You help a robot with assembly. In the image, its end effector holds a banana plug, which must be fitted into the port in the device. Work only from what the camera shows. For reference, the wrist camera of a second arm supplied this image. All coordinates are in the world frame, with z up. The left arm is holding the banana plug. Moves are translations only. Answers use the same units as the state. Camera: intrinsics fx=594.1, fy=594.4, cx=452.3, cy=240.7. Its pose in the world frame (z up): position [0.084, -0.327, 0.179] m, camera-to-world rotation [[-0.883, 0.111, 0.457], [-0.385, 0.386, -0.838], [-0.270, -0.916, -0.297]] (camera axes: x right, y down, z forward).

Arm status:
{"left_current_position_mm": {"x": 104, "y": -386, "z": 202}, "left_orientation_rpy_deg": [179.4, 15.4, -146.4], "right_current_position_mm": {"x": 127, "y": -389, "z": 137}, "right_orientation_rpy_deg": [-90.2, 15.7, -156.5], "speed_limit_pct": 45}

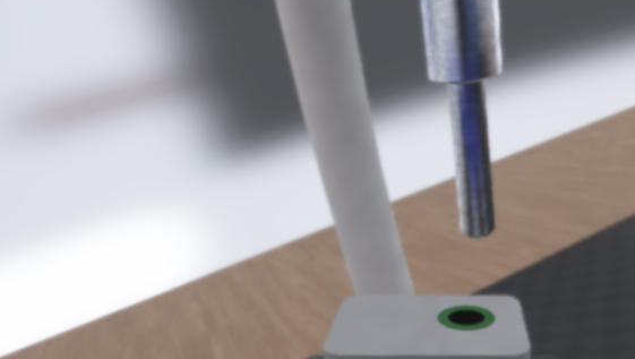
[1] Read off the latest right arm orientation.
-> [-90.2, 15.7, -156.5]
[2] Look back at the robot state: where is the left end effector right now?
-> {"x": 104, "y": -386, "z": 202}
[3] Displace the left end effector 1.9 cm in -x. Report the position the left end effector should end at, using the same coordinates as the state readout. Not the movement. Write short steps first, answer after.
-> Now at {"x": 104, "y": -386, "z": 202}
Move by {"x": -19, "y": 0, "z": 0}
x: 104 - 19 = 85
y: -386 + 0 = -386
z: 202 + 0 = 202
Answer: {"x": 85, "y": -386, "z": 202}
